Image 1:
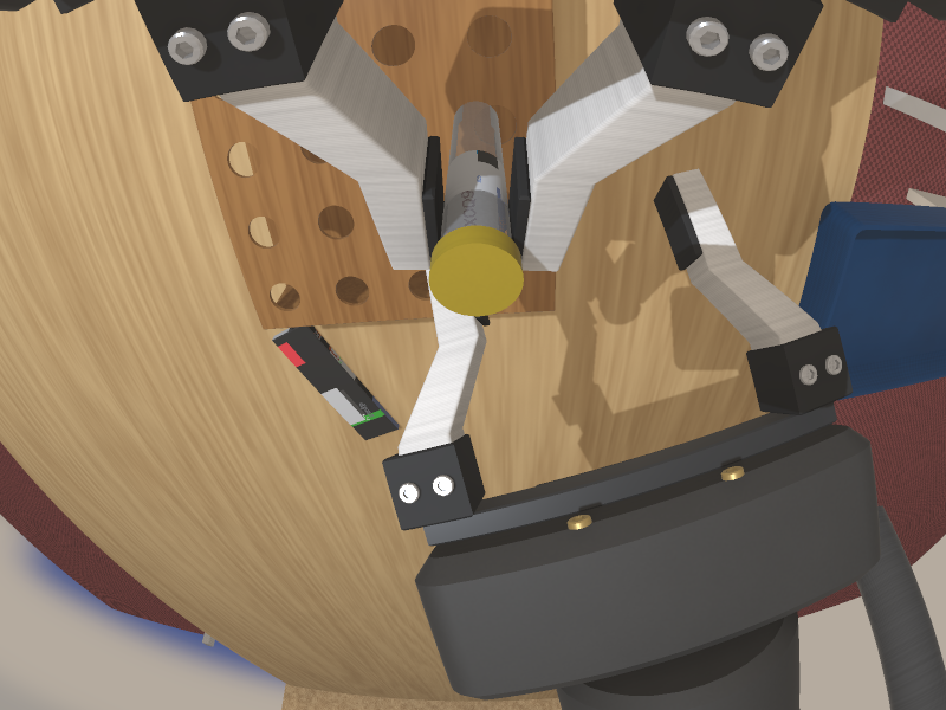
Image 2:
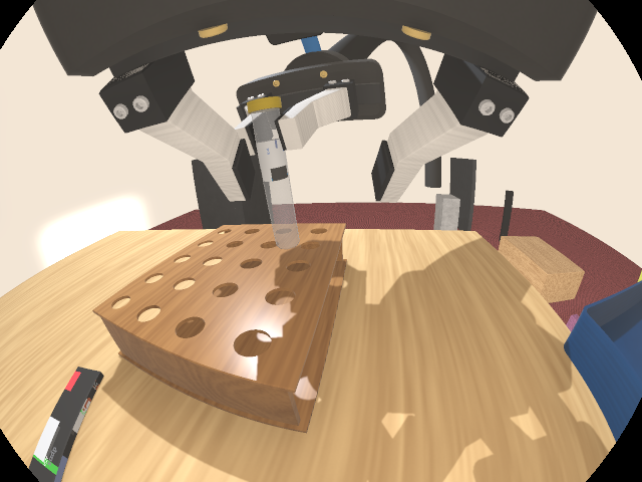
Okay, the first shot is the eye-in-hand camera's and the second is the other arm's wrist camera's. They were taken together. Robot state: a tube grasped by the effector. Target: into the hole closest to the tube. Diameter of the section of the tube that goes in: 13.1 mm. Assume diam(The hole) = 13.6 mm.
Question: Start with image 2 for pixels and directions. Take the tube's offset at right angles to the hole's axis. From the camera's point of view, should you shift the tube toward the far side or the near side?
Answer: The near side
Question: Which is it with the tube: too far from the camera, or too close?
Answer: Too far from the camera, 6.0 mm.
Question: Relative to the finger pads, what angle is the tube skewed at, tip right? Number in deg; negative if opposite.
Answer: -0.3
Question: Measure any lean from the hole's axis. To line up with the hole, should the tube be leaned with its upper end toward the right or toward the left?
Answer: Its upper end should be leaned toward the right.
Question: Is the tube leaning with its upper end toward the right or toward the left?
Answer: Its upper end is leaning toward the left.
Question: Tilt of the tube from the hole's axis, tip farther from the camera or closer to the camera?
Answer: Farther
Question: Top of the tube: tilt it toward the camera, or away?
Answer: Away
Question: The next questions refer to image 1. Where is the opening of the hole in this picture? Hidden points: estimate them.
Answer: x=495, y=125
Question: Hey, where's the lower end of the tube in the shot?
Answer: x=476, y=120
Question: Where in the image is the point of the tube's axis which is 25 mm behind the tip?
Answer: x=476, y=154
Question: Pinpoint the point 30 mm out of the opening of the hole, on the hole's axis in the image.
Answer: x=499, y=148
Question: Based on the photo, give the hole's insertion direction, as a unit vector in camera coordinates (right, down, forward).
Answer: [0.01, -0.63, 0.78]
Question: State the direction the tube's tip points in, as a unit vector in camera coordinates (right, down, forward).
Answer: [0.00, -0.74, 0.67]
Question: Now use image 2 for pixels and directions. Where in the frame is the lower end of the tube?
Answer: x=288, y=243
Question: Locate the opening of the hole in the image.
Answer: x=298, y=265
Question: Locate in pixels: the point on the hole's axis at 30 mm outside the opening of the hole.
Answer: x=292, y=212
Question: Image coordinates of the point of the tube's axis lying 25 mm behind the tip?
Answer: x=280, y=201
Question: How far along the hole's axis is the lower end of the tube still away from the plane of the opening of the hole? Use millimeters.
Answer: 11.1 mm
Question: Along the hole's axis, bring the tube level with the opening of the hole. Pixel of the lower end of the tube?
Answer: x=290, y=261
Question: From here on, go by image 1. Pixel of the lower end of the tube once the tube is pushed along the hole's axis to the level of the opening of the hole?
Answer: x=476, y=113
